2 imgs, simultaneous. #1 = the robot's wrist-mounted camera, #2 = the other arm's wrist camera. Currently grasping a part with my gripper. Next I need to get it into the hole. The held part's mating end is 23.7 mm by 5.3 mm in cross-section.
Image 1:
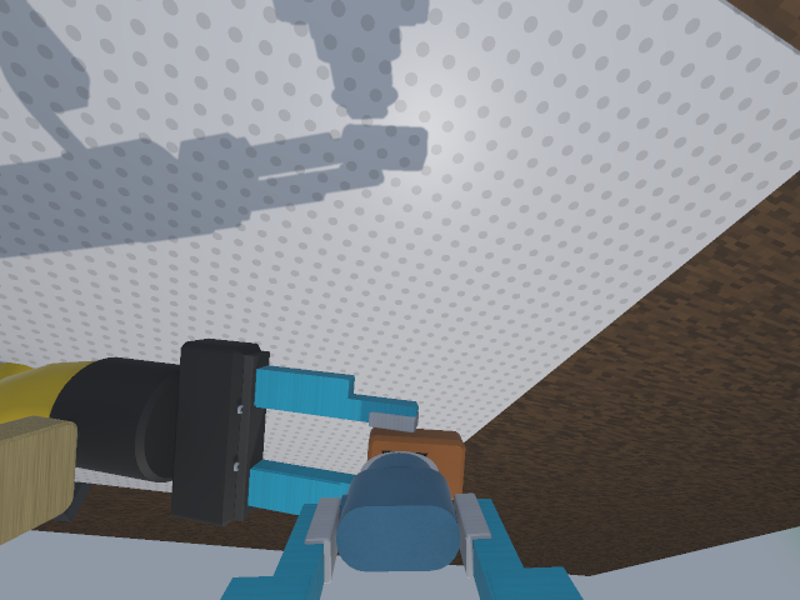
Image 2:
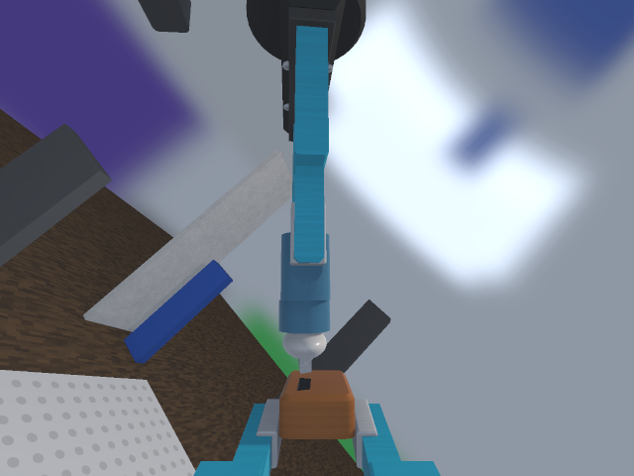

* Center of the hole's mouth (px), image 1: (404, 457)
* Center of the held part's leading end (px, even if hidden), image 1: (399, 463)
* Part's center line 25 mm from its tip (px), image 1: (399, 487)
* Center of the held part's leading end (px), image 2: (304, 367)
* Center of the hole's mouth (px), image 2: (304, 383)
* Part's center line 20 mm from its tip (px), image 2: (304, 323)
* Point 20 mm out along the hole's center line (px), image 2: (304, 339)
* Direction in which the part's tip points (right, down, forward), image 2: [0.01, 0.98, -0.18]
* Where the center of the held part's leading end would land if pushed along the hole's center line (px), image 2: (304, 385)
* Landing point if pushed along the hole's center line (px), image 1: (399, 457)
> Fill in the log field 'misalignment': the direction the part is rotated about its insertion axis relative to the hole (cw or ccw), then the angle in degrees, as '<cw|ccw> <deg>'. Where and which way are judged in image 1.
ccw 5
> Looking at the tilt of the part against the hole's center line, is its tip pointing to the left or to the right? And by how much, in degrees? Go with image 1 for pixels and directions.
1 deg right
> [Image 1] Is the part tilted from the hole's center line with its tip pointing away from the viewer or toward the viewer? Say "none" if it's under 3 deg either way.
none
